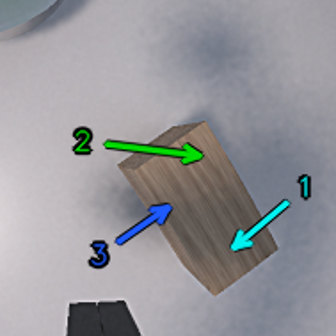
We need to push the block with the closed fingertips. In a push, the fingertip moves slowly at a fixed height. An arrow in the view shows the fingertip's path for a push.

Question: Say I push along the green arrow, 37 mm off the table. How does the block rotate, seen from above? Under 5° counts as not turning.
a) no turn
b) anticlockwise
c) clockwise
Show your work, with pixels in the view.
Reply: The push goes from [107, 144] to [199, 155].
In the view, it goes mostly right.
The center of mass is at [193, 203]. Projected to the push's height, it's at [198, 205].
The push's line passes above the center of mass.
Pushing right, above the center of mass, turns it clockwise.
Answer: c
